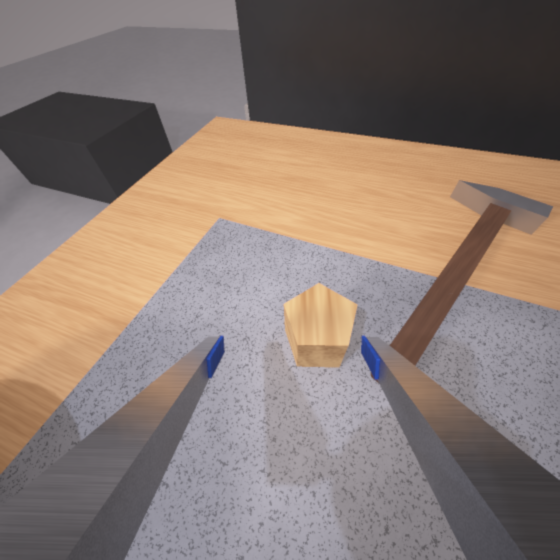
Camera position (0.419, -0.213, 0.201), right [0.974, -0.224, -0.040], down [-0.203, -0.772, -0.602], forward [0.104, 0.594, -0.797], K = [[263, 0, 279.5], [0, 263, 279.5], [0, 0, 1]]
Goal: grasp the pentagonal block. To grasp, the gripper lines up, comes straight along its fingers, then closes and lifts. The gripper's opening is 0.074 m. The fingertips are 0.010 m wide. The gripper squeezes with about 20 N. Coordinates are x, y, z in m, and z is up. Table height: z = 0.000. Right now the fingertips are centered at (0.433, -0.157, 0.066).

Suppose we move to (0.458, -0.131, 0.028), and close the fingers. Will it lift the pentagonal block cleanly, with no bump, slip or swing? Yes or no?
Yes

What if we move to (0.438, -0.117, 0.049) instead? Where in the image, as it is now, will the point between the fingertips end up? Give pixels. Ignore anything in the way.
(283, 299)

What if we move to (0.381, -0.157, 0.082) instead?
(184, 355)

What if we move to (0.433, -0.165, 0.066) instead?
(296, 359)

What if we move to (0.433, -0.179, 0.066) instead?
(303, 386)

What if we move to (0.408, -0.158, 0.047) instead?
(250, 369)

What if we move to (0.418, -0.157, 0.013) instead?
(270, 380)

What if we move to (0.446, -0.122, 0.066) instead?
(297, 289)
